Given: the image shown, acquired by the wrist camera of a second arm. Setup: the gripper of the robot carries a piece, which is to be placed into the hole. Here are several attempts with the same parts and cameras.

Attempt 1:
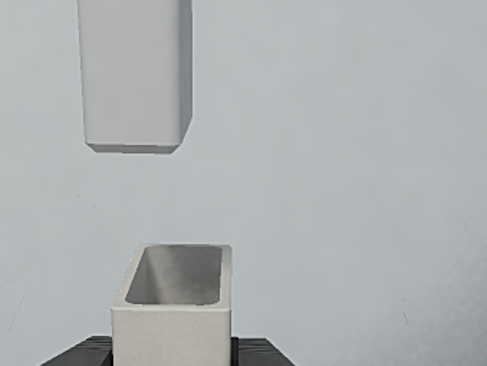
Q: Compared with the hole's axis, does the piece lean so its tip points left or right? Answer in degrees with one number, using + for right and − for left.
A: 0

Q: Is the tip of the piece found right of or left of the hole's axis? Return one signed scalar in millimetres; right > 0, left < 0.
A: -5.5

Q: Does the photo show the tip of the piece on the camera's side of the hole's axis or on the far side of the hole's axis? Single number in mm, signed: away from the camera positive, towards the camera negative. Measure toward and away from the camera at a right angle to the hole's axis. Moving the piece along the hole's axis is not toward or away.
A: -8.2

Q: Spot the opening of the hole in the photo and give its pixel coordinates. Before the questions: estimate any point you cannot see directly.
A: [178, 272]

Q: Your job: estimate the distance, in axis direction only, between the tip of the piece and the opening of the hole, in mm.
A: 25.7 mm

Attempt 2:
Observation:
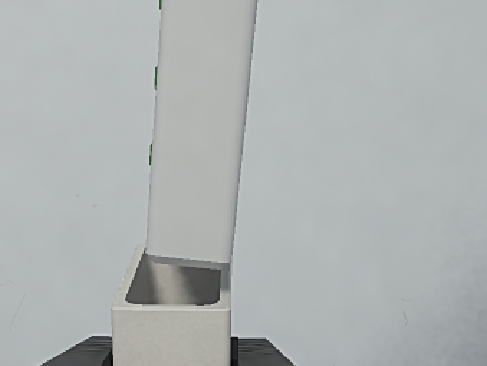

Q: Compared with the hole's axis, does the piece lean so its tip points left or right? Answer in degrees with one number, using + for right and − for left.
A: -5

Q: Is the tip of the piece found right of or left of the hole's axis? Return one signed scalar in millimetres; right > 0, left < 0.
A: +2.7

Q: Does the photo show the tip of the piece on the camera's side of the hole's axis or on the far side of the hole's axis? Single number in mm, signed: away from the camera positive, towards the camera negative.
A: -1.0

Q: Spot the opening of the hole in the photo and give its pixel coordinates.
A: [178, 272]

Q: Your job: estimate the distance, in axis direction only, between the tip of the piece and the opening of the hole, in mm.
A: 4.6 mm

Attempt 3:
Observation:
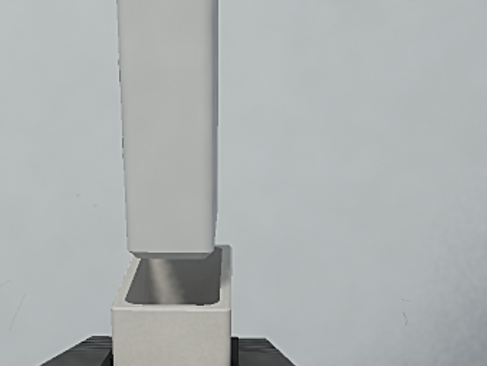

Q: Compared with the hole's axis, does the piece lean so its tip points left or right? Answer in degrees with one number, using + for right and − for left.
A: 0

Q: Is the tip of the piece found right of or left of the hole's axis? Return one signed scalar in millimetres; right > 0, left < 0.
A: -0.1

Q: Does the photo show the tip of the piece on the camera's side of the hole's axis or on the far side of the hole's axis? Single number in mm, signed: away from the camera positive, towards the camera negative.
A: +0.2

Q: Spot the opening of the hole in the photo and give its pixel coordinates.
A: [178, 272]

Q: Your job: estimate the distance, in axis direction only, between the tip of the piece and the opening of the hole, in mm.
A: 7.3 mm
